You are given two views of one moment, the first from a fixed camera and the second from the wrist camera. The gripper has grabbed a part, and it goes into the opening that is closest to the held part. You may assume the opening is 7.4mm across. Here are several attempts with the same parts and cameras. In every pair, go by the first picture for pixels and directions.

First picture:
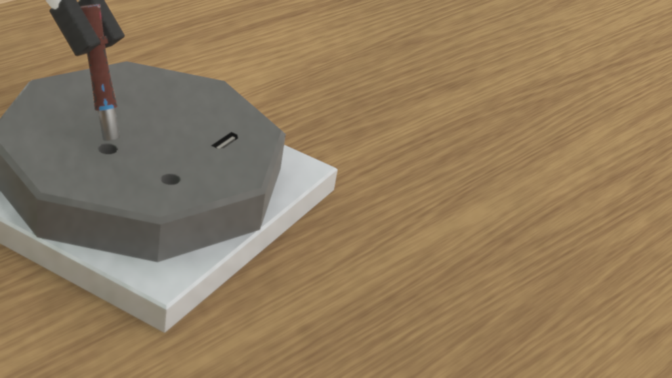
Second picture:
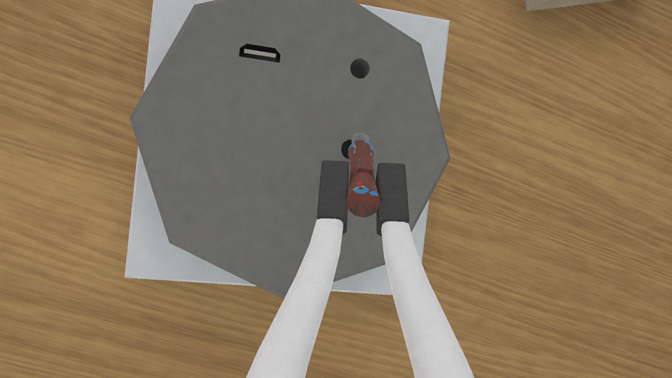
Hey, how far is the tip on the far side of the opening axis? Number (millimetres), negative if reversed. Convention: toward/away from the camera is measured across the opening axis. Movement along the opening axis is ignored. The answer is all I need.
-3.2

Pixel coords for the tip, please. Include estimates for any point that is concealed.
[111, 138]

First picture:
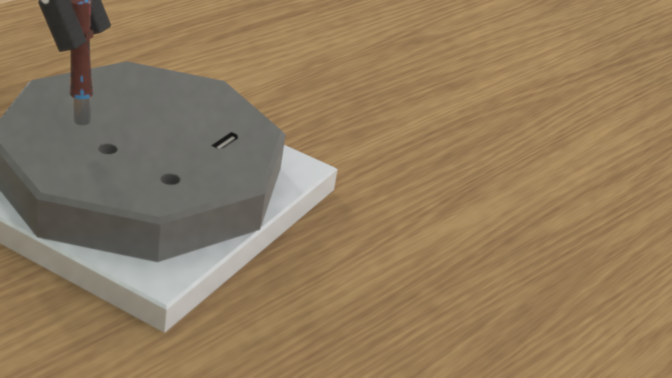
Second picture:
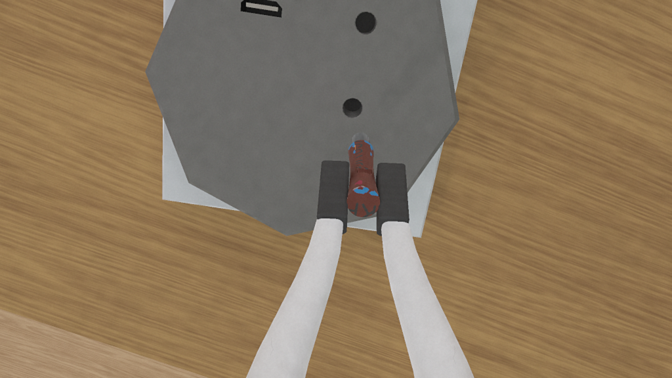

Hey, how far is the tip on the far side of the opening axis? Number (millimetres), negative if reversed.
2.4

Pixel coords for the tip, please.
[82, 121]

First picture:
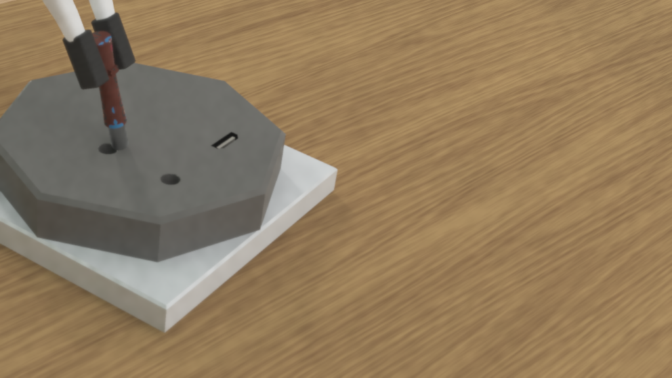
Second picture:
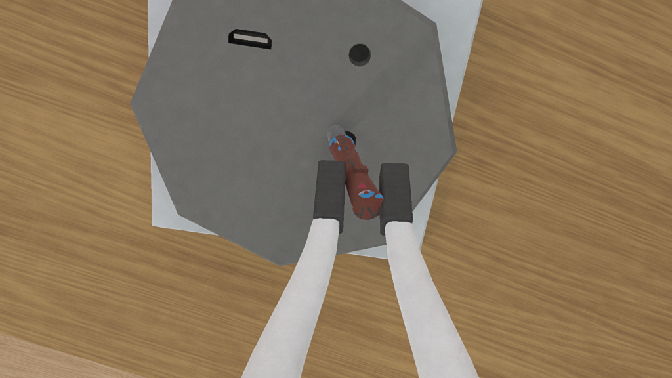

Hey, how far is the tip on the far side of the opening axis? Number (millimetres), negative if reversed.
1.8

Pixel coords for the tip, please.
[120, 145]

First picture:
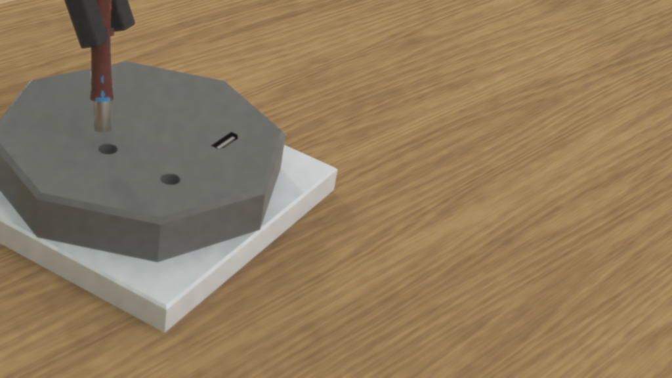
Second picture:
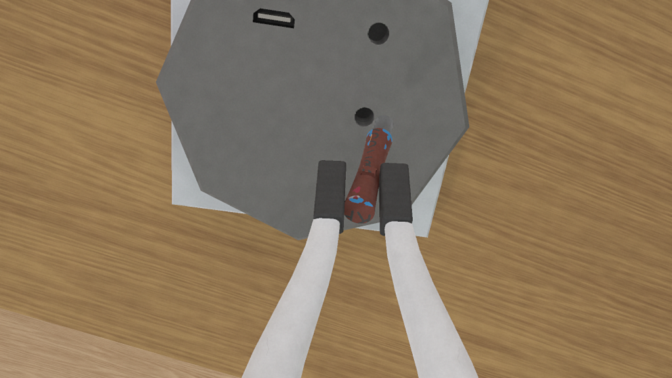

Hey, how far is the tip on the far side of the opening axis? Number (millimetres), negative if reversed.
-6.1

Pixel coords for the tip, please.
[102, 129]
